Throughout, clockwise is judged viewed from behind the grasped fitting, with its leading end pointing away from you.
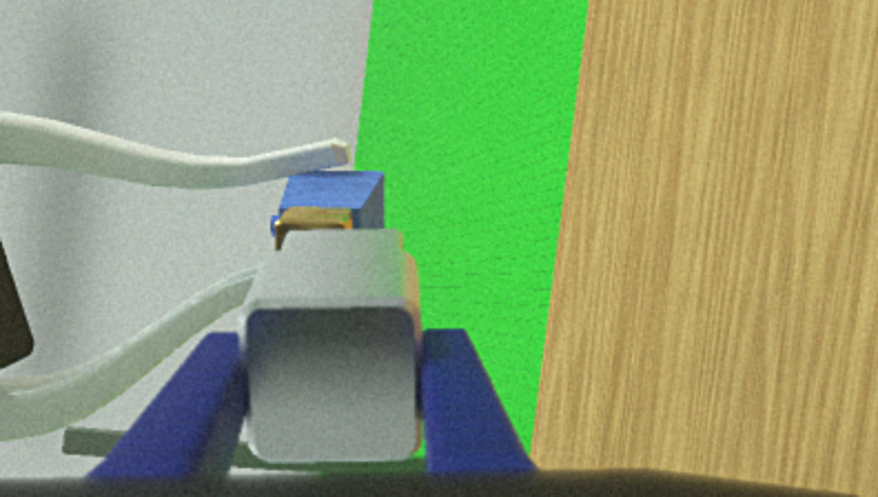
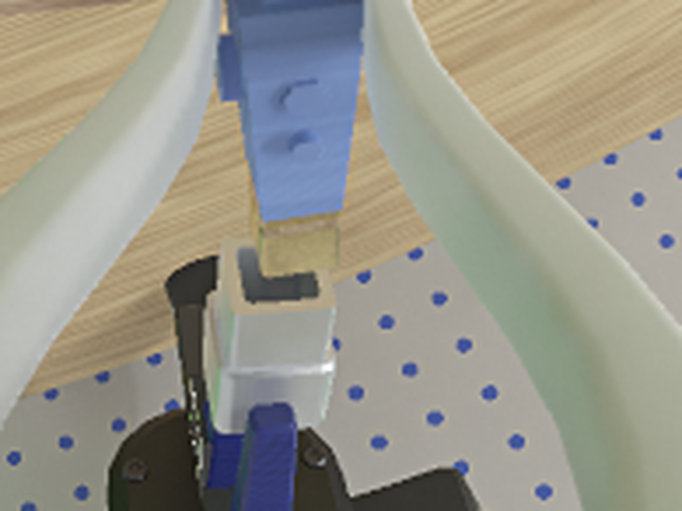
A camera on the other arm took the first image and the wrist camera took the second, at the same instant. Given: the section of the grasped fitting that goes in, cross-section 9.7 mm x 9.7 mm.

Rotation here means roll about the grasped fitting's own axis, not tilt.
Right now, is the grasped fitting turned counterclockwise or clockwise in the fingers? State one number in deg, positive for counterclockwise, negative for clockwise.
12
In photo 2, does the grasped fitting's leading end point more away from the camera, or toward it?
away
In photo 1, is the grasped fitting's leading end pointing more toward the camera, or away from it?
toward
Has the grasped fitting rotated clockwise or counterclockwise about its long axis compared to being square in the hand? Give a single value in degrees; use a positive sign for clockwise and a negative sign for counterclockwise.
-12
